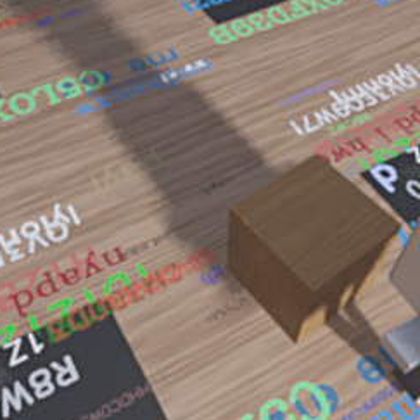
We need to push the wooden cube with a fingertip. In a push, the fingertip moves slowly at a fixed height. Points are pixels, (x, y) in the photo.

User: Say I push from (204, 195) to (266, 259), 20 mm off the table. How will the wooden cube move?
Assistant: It slides, and turns counterclockwise by about 15° (seen from above).
